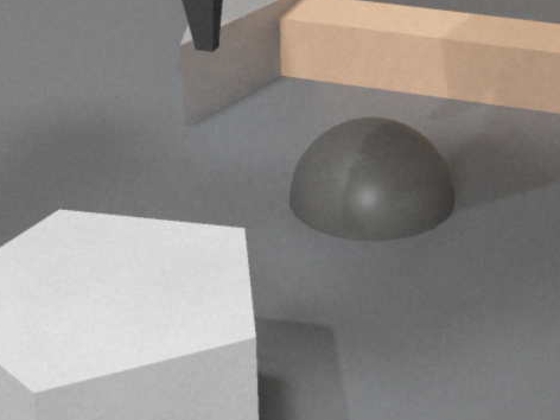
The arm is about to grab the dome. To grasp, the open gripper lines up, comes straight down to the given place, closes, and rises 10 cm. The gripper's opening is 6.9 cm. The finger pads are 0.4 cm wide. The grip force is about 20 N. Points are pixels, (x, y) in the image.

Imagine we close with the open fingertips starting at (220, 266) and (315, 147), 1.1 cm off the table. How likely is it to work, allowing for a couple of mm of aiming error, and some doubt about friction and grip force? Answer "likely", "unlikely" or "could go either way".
unlikely
